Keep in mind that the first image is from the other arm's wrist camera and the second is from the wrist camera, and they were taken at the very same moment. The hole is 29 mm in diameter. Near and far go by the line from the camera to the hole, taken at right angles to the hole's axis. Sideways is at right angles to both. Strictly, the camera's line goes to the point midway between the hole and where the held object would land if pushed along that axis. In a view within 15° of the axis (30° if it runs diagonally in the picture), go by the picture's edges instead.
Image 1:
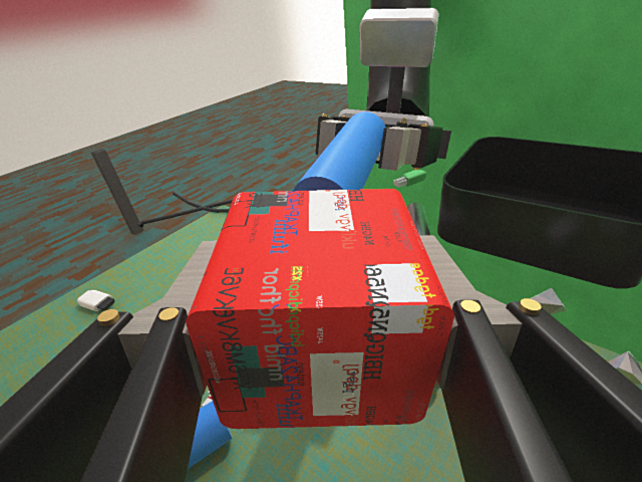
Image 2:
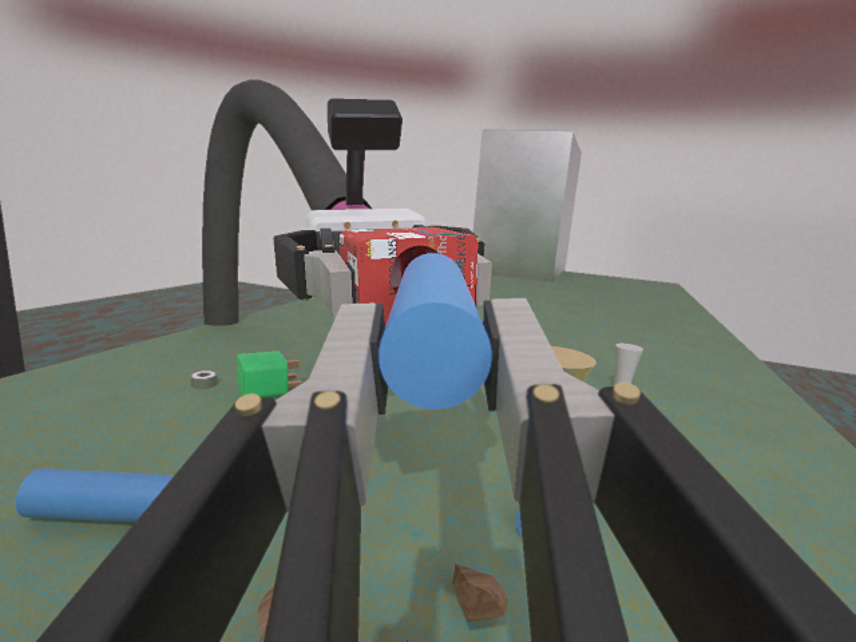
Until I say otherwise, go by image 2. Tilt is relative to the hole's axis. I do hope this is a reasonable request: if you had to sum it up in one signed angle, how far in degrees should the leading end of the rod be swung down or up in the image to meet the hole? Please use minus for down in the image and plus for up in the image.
-9°

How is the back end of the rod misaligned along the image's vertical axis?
Tilted down

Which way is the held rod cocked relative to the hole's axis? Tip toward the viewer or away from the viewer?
Away

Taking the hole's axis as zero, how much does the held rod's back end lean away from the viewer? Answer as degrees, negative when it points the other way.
-16
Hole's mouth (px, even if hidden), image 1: (319, 233)
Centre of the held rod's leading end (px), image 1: (320, 205)
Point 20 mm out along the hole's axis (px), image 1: (318, 207)
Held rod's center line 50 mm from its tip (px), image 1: (348, 161)
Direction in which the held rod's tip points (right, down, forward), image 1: [-0.30, 0.56, -0.77]
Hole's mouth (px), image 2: (419, 275)
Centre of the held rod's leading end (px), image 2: (432, 284)
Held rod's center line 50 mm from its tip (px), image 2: (433, 311)
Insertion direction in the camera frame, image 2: [-0.32, -0.25, 0.91]
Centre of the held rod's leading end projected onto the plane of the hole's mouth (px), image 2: (417, 275)
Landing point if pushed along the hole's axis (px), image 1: (321, 233)
